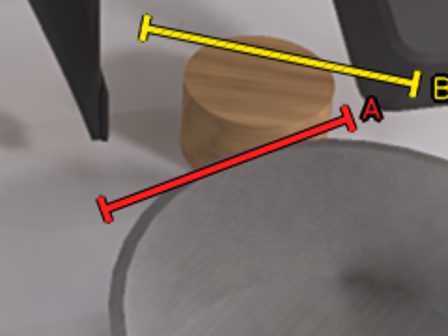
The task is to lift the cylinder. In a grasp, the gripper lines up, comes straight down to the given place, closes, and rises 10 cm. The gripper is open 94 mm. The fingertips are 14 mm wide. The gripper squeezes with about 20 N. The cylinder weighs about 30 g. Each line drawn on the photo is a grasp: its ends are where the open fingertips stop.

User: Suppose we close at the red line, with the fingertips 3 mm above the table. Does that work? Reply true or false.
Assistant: true
